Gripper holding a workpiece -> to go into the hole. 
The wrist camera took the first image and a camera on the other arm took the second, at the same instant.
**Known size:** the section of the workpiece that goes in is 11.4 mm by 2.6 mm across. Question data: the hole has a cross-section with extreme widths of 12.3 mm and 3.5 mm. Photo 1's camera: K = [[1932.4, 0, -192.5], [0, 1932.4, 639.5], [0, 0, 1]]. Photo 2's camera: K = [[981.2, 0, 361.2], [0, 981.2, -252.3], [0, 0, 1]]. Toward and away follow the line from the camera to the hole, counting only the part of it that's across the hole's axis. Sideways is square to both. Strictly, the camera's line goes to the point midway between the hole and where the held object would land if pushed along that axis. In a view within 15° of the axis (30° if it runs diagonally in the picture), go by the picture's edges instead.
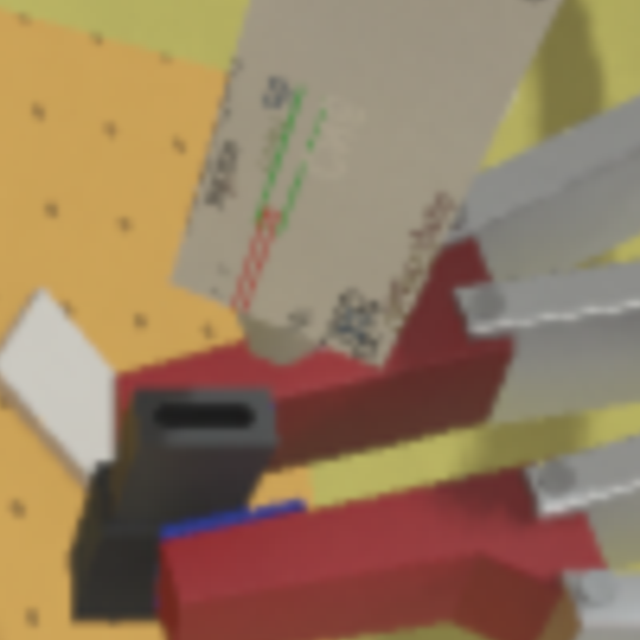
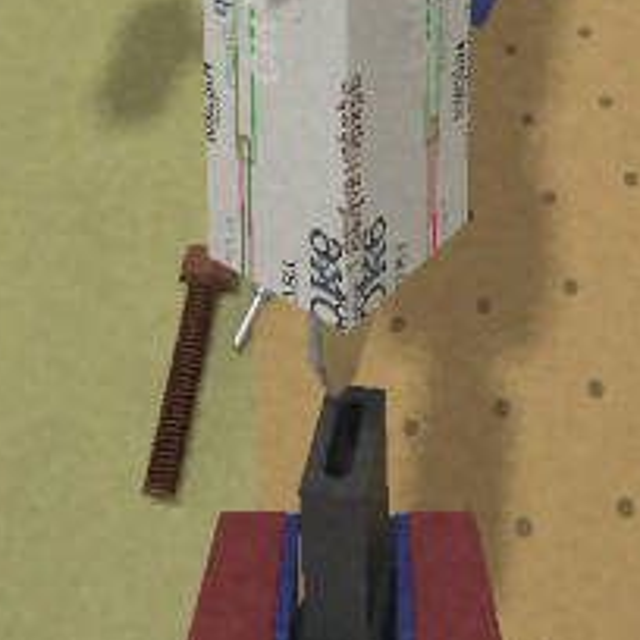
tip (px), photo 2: (342, 385)
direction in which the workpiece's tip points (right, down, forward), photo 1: [0.00, 0.43, 0.90]
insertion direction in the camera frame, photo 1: [-0.01, 0.41, 0.91]

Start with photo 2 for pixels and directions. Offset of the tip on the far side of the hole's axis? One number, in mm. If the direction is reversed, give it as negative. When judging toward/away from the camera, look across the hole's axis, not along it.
-5.2

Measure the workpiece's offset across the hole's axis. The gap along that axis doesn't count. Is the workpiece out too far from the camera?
No
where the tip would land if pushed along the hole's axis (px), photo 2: (344, 471)
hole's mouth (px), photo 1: (205, 415)

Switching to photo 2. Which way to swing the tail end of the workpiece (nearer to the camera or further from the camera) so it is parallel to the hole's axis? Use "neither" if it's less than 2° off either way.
neither
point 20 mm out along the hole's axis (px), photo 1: (240, 323)

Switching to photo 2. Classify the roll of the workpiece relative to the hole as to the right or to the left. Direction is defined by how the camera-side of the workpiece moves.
left

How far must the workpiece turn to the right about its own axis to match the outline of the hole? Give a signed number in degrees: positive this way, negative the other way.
27
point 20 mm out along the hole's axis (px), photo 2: (339, 292)
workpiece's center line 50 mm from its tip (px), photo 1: (386, 51)
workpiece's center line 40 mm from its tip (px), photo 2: (341, 70)
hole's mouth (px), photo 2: (344, 436)
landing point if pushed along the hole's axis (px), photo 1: (246, 407)
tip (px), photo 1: (268, 356)

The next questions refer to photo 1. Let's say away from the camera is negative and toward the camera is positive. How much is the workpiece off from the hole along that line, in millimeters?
-3.0 mm
